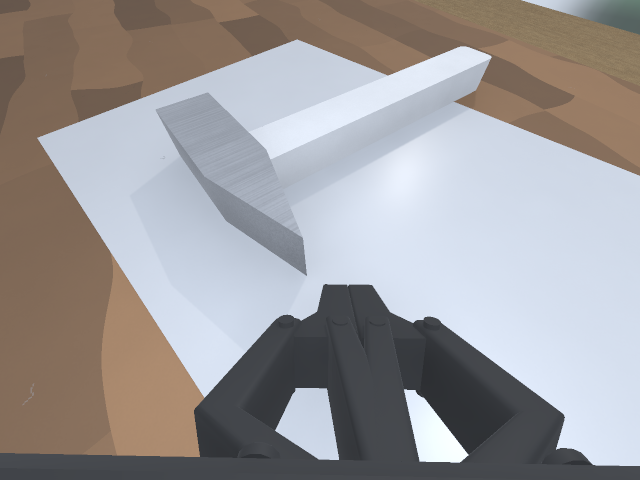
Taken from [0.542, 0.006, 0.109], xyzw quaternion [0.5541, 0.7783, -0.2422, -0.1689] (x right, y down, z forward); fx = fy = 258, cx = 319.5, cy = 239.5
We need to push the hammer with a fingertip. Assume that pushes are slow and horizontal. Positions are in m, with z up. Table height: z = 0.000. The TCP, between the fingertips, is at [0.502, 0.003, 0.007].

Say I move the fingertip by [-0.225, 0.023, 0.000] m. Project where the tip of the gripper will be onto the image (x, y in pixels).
[445, 71]

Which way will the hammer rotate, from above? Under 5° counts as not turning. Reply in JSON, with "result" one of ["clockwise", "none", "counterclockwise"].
{"result": "counterclockwise"}
